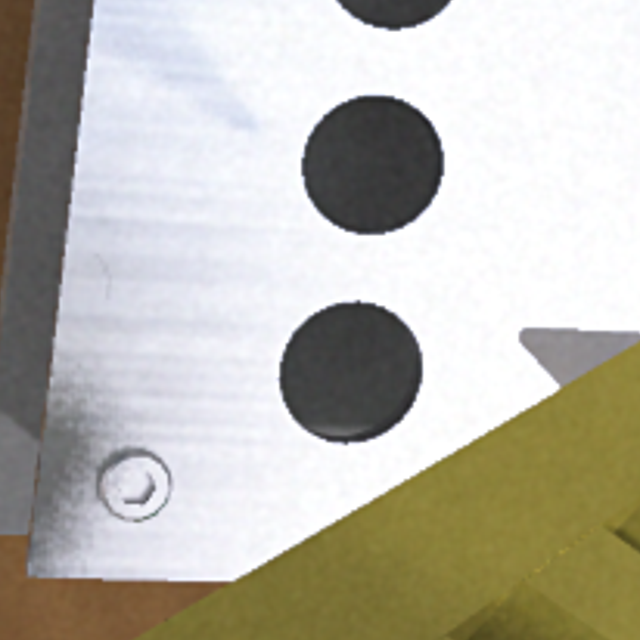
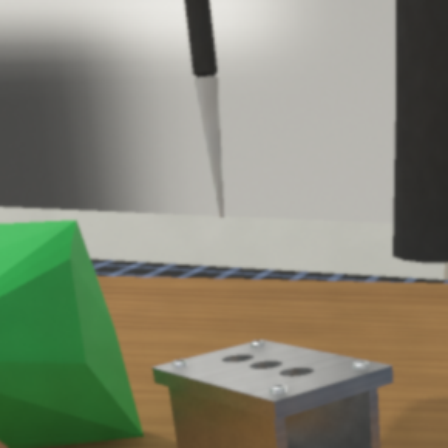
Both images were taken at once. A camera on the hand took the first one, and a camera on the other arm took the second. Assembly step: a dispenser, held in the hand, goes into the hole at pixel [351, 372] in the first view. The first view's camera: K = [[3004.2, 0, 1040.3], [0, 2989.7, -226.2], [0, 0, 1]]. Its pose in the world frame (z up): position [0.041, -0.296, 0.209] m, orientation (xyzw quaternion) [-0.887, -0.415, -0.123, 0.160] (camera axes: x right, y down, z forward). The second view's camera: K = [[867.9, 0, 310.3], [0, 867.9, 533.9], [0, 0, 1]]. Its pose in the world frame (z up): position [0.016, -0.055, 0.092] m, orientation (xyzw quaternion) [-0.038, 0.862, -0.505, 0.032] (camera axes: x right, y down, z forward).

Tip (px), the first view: x=528, y=337
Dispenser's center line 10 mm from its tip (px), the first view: x=568, y=355
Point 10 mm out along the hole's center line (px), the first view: x=374, y=389
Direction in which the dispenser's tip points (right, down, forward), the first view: [-0.35, 0.09, 0.93]
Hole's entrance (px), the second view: x=237, y=358
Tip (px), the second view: x=222, y=217
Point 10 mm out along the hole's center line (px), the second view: x=233, y=320
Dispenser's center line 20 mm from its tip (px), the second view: x=211, y=127
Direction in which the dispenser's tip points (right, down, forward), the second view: [0.08, 0.90, 0.42]
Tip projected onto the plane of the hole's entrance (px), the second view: x=239, y=364
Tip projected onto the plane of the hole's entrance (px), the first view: x=419, y=284
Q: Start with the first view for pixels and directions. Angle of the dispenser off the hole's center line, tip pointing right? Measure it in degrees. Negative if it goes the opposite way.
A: 0
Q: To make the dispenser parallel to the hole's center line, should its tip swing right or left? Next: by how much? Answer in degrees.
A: 0 degrees
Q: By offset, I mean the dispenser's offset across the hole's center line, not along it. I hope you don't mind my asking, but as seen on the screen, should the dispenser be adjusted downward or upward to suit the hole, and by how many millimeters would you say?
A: Downward, 5 mm
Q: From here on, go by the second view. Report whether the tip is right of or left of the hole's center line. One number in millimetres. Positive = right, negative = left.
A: 0
